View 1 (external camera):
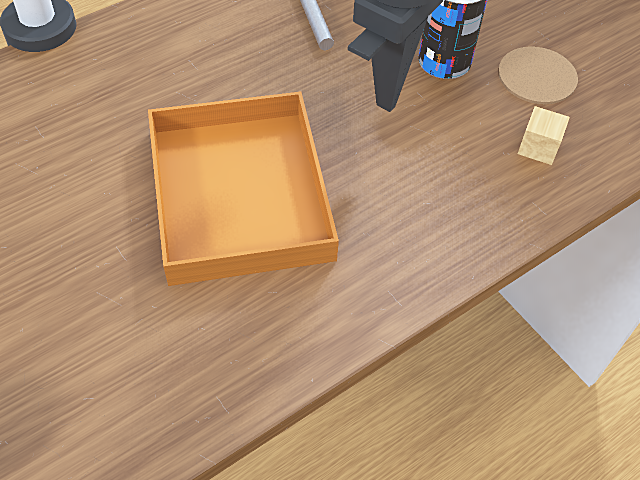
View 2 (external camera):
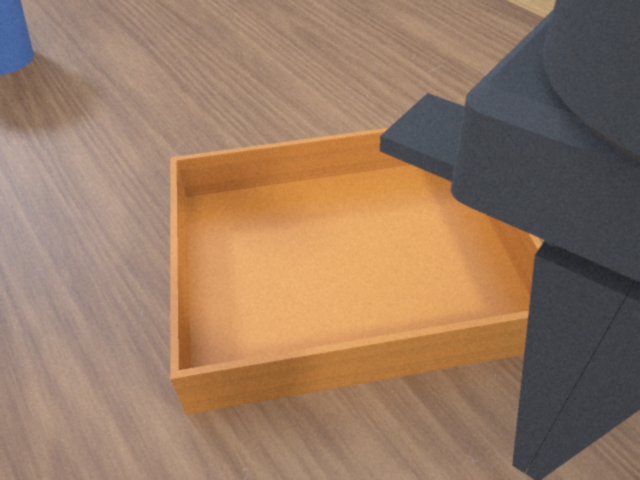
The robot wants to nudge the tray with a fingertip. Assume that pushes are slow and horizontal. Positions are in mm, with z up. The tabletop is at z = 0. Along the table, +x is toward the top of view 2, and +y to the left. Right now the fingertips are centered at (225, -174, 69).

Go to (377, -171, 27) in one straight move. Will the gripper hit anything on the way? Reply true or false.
false
